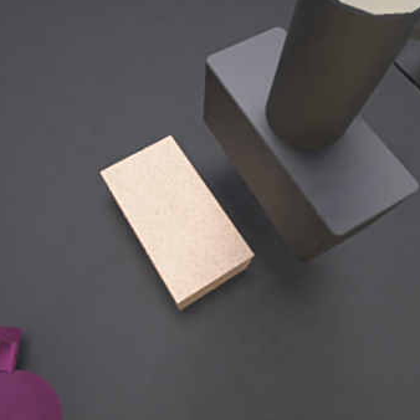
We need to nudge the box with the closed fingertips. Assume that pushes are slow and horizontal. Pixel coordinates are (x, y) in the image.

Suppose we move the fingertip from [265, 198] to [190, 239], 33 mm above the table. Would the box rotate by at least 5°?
Yes

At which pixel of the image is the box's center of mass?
[175, 221]

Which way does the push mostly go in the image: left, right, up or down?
left
